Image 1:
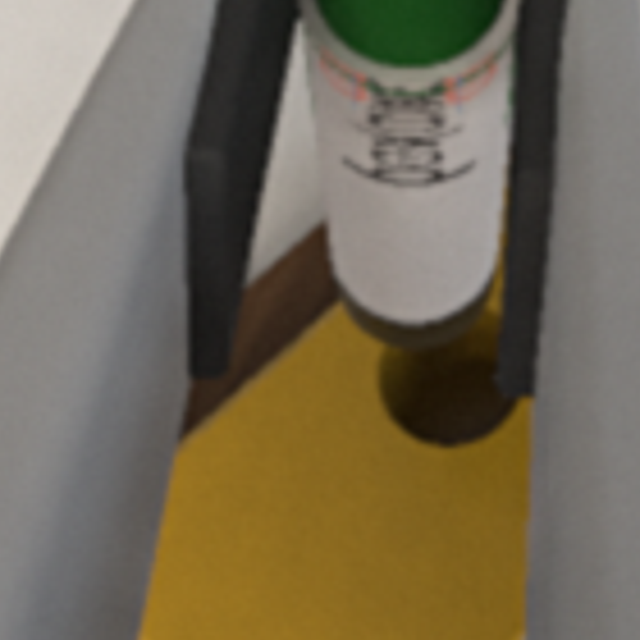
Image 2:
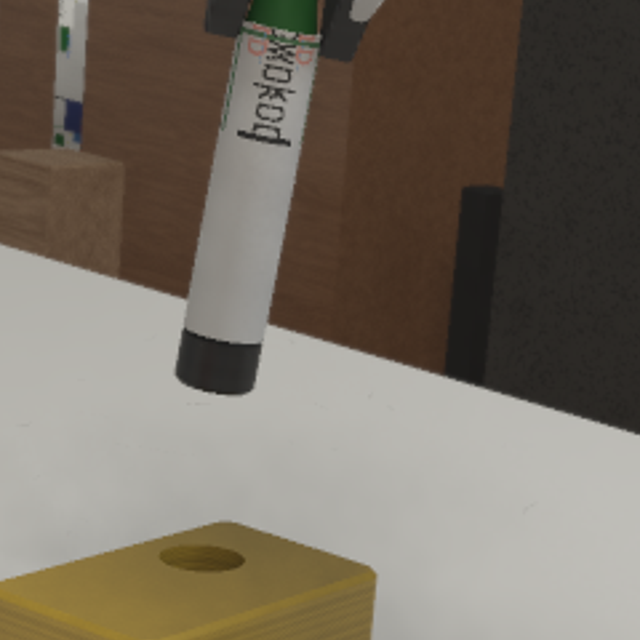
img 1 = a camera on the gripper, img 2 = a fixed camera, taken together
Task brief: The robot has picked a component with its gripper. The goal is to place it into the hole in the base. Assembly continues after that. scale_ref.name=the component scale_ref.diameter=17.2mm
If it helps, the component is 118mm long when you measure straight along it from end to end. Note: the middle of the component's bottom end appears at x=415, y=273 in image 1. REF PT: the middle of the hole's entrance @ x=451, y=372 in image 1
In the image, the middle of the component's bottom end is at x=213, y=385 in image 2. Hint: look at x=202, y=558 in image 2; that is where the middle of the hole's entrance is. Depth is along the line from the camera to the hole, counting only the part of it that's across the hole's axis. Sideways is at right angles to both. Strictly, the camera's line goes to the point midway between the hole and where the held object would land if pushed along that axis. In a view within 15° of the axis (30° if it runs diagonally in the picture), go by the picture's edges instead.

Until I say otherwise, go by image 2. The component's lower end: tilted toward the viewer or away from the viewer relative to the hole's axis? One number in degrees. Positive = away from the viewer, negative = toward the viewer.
-1

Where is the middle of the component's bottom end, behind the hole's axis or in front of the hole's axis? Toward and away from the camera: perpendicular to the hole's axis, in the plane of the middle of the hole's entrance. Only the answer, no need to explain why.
Behind

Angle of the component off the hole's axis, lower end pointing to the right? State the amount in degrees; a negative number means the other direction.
-7

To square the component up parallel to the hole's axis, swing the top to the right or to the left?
Left
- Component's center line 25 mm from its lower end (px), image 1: x=414, y=199
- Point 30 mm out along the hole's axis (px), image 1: x=423, y=306
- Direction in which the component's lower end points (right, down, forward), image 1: [-0.08, 0.42, 0.90]
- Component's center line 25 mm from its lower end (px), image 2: x=234, y=272
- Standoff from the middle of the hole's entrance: 38.8 mm
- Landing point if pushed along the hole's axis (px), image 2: x=201, y=556
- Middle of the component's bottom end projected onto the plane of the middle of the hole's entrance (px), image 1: x=452, y=362
